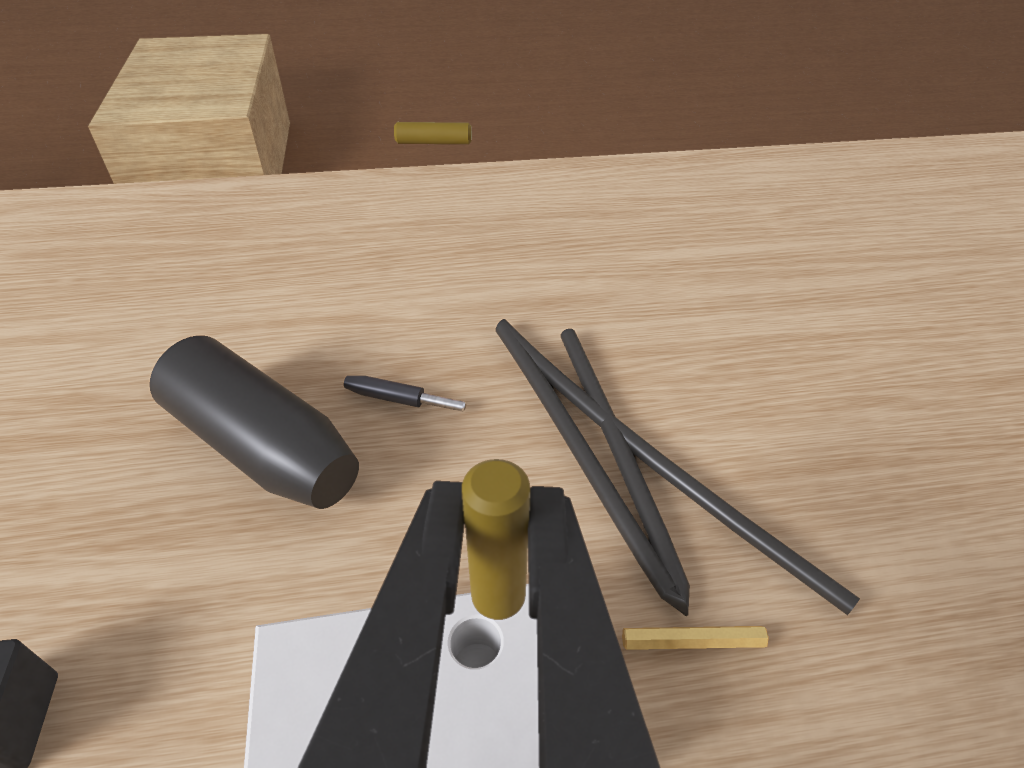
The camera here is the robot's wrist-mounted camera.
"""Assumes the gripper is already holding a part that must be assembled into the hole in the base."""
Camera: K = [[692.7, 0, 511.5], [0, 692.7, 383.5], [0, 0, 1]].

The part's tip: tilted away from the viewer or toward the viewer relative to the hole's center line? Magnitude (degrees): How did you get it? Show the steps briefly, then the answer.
If it were straight, the part would be seen about 26° from end-on
It's seen about 26° from end-on
Its rear end leans 26 - 26 = 0°
Final answer: 0°

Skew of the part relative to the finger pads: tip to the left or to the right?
right

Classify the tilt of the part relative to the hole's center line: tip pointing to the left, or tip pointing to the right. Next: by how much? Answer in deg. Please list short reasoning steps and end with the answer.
Tip at (498, 597)
30 mm back along its center line: (496, 526)
If it were straight, that would be at (498, 525)
The difference has a component of 1.8 px to the left
At about 5.18 px/mm, that's 1.8 / 5.18 = 0.3 mm
Its rear end leans asin(0.3 / 30) = 1° that way, so its tip points to the right
Final answer: 1° right

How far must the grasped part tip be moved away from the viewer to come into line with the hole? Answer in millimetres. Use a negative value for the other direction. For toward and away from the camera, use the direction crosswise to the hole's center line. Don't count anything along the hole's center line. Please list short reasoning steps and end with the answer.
Tip at (498, 597), hole at (475, 641)
Gap along the axis ≈ 25.8 mm
Pushed straight in, it lands at (498, 644)
Its miss has a component of 4.1 px toward the viewer
Scale that way ≈ 3.9 px/mm
Offset = 4.1 / 3.9 = 1.1 mm
Final answer: 1.1
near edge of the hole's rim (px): (476, 666)
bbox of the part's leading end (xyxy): [478, 578, 518, 616]
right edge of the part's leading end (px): (518, 596)
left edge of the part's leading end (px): (478, 598)
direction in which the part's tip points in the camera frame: [0.00, 0.68, 0.73]
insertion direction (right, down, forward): [-0.01, 0.69, 0.73]
